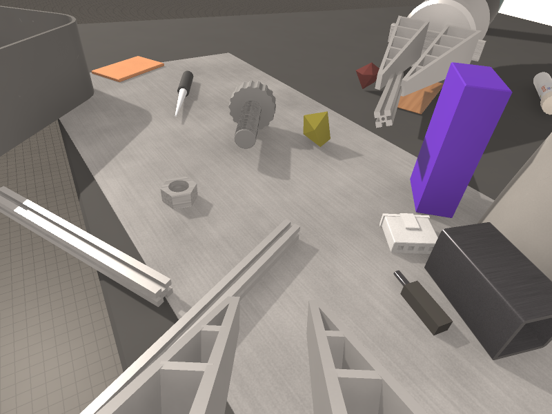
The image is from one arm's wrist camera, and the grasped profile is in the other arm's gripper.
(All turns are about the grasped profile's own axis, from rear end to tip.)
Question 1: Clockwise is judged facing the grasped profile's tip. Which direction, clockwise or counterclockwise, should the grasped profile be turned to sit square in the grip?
Clockwise

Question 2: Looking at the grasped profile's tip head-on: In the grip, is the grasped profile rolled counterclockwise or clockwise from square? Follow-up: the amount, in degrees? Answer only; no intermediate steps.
23° counterclockwise

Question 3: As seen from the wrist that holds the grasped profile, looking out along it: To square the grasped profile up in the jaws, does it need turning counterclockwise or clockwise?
Counterclockwise
